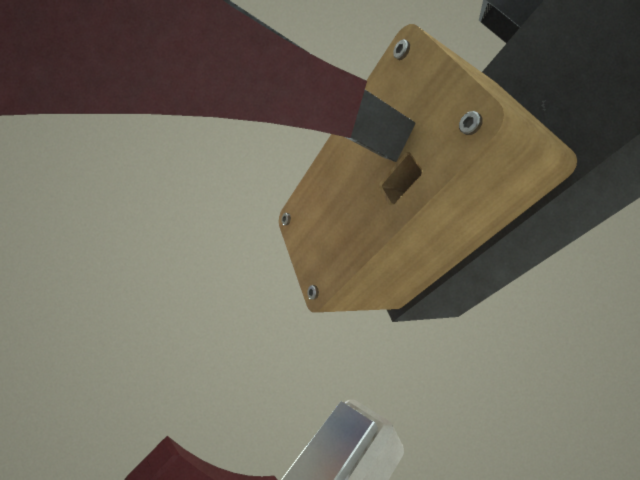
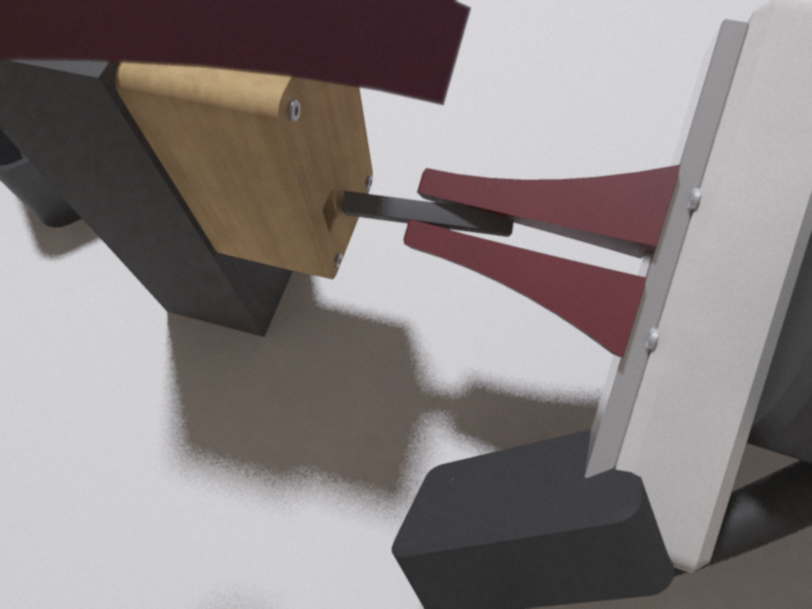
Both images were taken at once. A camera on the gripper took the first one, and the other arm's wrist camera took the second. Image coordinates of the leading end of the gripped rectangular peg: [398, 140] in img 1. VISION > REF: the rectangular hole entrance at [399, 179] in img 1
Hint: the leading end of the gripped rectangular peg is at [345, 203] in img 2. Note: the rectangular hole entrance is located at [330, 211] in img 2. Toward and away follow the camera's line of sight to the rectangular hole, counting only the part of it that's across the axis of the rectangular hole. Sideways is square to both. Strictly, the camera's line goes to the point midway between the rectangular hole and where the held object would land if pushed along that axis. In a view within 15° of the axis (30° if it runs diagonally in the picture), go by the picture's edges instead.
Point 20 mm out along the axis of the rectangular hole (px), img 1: [331, 159]
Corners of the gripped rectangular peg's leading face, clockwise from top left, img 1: [400, 119], [416, 122], [396, 162], [381, 156]
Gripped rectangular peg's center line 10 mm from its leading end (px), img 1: [366, 121]
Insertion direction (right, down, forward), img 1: [0.80, 0.08, 0.59]
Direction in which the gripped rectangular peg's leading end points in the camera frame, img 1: [0.80, 0.23, 0.55]
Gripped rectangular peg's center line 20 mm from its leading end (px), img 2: [416, 212]
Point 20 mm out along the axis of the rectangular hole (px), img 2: [402, 227]
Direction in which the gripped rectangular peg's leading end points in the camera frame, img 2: [-0.99, -0.14, 0.05]
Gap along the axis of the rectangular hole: 1.0 mm
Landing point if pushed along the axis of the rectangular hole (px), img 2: [342, 202]
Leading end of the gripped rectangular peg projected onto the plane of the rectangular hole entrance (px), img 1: [401, 141]
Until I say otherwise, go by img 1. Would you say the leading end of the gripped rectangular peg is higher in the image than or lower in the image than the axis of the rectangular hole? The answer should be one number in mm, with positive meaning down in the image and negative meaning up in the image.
-7.9
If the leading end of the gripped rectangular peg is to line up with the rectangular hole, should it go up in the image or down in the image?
Down
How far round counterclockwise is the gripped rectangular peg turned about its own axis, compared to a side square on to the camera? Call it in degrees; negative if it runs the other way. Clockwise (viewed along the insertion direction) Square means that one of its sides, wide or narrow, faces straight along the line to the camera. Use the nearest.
+9
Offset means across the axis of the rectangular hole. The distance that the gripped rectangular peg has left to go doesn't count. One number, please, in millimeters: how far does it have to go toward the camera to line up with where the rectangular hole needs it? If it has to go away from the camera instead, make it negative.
+3.8 mm
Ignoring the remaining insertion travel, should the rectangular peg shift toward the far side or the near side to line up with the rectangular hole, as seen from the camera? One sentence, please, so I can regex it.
It should shift toward the near side.
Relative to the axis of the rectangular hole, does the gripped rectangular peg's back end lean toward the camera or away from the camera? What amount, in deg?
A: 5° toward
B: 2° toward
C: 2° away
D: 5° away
D
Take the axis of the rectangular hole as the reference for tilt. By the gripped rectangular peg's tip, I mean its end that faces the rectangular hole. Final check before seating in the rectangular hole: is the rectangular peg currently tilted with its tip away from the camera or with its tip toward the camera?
It is tilted with its tip 5° toward the camera.
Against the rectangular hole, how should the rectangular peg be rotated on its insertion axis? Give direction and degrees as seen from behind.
Clockwise 26°
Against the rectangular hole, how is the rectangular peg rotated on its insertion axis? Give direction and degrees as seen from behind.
Anticlockwise 26°
